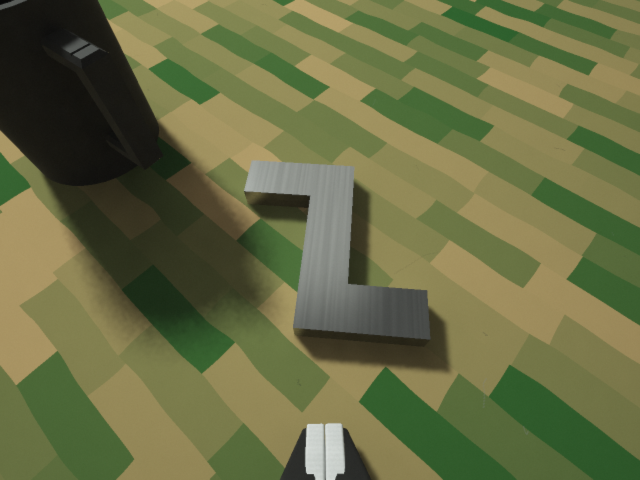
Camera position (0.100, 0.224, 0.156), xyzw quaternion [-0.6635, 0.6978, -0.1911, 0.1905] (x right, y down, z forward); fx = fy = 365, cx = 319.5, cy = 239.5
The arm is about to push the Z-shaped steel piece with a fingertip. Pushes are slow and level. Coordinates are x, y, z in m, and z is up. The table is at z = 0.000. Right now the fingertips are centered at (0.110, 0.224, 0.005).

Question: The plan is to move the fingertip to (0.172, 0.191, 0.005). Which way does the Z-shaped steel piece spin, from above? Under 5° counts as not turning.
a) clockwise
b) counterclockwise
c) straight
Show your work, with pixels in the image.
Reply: The push goes from (324, 430) to (388, 273).
In the image, it goes mostly up.
The center of mass is at (327, 242).
The push's line passes right of the center of mass.
Pushing up, right of the center of mass, turns it counterclockwise.
Answer: b
